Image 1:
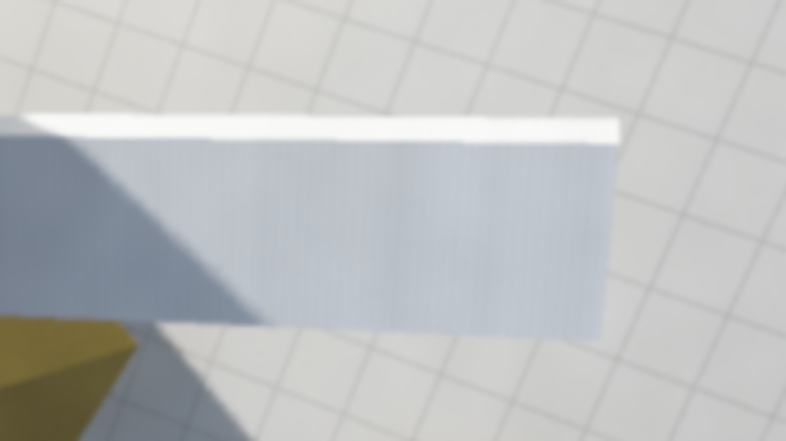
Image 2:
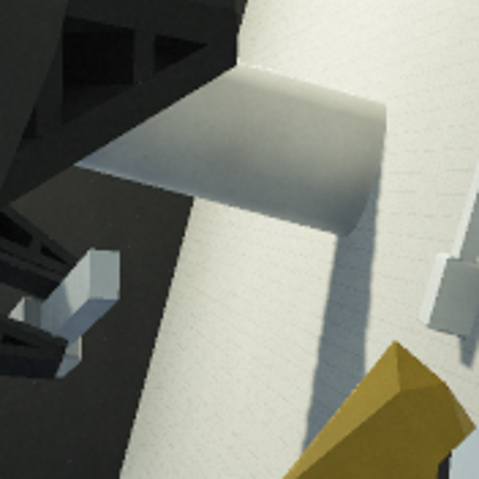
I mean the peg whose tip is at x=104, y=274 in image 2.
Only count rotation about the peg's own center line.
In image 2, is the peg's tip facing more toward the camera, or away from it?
Toward
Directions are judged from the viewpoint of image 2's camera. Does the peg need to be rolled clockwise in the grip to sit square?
Yes
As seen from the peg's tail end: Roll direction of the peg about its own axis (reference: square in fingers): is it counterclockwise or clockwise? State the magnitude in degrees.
Clockwise, 20 degrees
